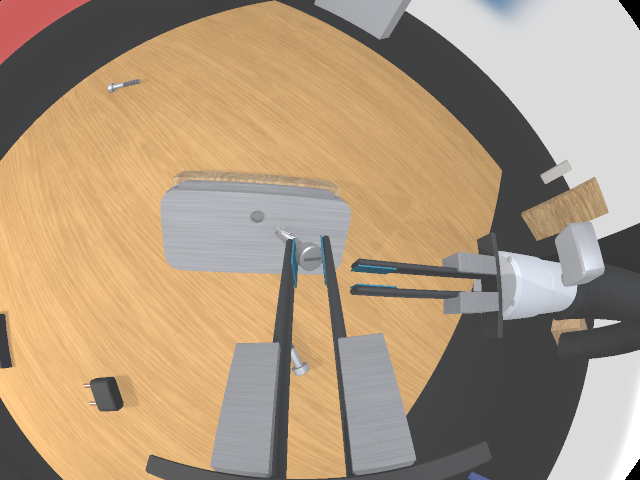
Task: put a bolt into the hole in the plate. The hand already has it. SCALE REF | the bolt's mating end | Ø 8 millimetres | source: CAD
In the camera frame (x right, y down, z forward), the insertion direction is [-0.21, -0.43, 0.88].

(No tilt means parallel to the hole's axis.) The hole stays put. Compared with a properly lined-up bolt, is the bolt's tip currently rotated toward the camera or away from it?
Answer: The tip is rotated 2° away from the camera.
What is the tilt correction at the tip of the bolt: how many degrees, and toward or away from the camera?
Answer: 2° toward the camera
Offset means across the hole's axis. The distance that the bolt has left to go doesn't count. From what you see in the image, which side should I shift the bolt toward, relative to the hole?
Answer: The left
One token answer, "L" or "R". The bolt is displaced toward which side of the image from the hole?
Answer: R
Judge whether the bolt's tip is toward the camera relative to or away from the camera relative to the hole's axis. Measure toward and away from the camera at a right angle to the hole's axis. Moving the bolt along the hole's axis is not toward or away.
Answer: Away
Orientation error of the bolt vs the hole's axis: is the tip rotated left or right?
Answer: Left
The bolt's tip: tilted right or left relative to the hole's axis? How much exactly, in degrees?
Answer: Left, 15°
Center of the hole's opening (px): (257, 217)
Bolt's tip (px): (279, 231)
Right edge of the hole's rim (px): (263, 216)
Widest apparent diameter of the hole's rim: 12 px
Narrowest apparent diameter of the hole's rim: 12 px
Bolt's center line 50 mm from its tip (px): (310, 257)
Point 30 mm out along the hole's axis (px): (258, 233)
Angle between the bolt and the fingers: 27°
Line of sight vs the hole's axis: 19°
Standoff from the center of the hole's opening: 5 mm
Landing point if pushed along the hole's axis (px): (279, 229)
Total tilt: 15°
